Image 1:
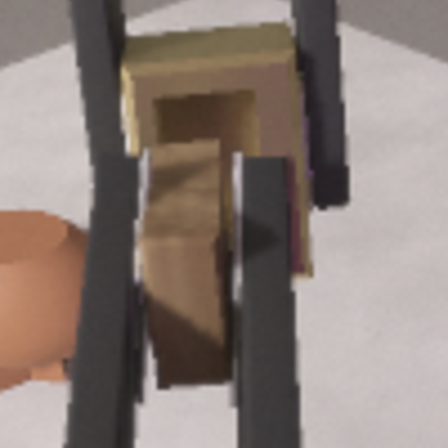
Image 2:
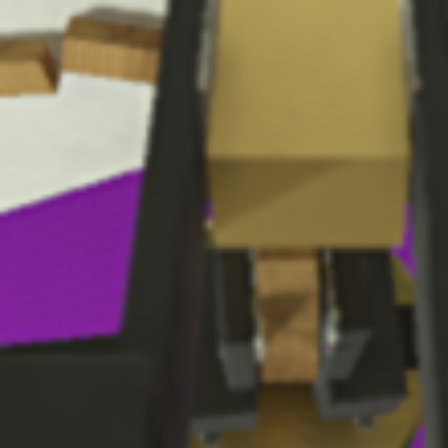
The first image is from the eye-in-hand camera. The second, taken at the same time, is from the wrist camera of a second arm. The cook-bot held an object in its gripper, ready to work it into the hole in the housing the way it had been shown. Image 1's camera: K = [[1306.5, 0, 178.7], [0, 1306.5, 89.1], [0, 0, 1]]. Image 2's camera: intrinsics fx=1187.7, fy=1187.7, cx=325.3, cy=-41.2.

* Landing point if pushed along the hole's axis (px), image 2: (286, 154)
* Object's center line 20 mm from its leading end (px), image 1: (189, 265)
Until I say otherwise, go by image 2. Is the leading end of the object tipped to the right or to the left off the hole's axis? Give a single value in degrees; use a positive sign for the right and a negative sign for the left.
0
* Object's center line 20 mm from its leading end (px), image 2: (290, 286)
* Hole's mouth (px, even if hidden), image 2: (303, 154)
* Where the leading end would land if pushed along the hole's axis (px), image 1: (194, 175)
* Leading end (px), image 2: (287, 206)
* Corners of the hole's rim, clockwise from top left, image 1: (152, 98), (254, 88), (268, 246), (170, 254)
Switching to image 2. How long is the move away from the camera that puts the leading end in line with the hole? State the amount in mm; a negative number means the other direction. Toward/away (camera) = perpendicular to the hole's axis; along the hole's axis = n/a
-0.2
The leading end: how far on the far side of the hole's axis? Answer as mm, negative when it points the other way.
0.2
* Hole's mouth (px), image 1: (211, 173)
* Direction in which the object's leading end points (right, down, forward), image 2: [0.00, -0.77, -0.64]
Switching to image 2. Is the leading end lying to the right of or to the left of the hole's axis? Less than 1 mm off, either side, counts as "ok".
Left
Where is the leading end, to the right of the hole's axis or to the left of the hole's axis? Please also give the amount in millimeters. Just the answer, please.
2.4 mm left
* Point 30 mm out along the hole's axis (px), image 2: (305, 280)
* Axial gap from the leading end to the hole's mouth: 11.7 mm
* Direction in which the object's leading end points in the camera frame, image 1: [0.03, -0.28, 0.96]
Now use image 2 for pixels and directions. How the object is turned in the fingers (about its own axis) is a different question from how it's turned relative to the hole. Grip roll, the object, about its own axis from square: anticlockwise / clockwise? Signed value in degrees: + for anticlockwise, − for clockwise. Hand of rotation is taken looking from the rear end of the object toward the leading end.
7
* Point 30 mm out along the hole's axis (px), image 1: (210, 257)
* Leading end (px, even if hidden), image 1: (192, 204)
